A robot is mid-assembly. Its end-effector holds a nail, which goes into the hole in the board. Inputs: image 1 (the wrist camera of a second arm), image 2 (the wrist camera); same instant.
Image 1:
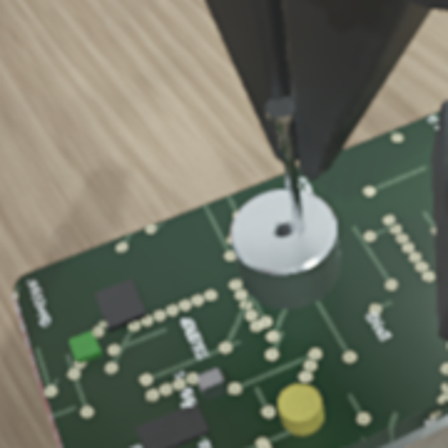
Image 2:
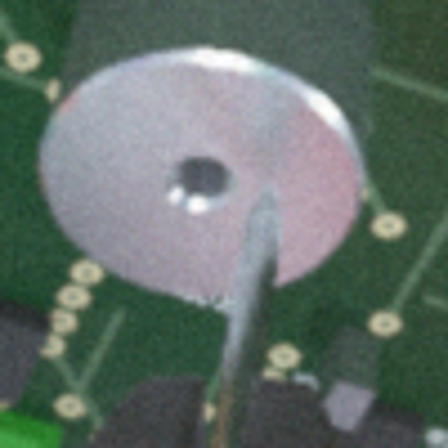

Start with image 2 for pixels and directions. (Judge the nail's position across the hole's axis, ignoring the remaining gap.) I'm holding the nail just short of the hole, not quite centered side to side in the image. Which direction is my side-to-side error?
Rightward.
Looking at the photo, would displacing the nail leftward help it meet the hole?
Yes
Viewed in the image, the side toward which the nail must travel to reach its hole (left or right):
Left
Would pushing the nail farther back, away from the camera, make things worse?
No
